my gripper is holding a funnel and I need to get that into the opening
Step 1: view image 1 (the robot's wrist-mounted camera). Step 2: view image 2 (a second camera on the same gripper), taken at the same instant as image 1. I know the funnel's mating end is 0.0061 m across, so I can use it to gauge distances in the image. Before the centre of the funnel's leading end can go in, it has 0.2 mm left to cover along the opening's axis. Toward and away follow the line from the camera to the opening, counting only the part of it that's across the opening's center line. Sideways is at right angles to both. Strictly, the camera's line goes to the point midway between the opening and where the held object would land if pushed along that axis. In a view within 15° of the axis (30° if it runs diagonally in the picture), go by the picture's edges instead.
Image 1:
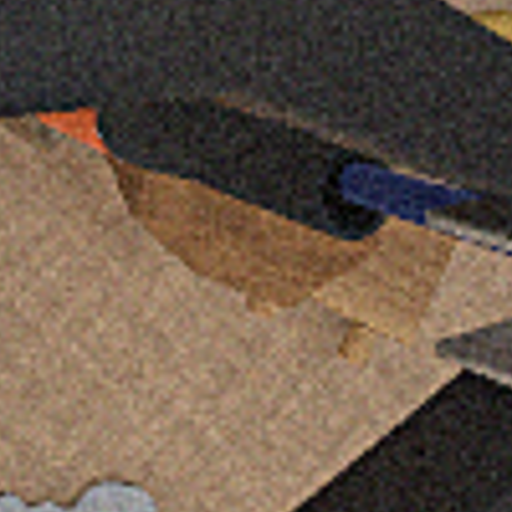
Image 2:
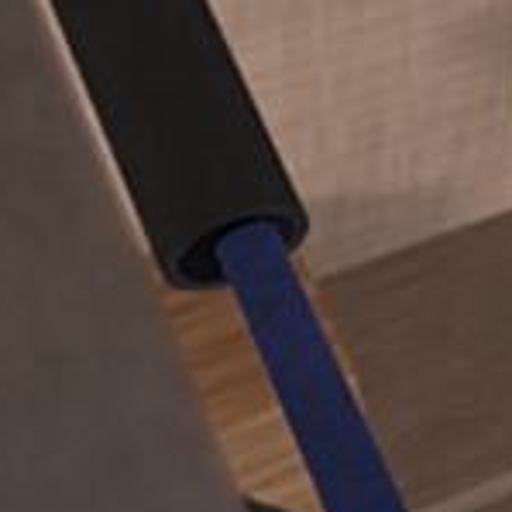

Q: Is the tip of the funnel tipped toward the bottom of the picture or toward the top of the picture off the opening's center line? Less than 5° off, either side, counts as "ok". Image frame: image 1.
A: ok
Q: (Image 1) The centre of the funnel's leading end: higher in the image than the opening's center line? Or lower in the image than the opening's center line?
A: Higher
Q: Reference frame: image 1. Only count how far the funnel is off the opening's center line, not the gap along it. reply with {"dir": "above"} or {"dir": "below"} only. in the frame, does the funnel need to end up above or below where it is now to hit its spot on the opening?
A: {"dir": "below"}
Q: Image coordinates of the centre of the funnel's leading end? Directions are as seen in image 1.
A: (355, 182)
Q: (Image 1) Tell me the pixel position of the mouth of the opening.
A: (355, 192)
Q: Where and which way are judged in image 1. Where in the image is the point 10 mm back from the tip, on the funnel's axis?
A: (404, 197)
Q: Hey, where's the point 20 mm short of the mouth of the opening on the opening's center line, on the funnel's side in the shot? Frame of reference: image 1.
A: (457, 224)
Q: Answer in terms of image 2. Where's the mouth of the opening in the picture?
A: (237, 248)
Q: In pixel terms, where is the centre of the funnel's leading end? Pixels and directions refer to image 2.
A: (246, 240)
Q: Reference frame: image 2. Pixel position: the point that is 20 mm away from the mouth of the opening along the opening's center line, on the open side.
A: (331, 464)
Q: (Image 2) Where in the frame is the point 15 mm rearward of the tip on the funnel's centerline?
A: (317, 400)
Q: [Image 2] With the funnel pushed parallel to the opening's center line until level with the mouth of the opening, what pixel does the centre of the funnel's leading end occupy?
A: (246, 239)
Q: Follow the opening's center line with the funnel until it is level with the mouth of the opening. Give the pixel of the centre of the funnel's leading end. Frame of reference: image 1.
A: (355, 181)
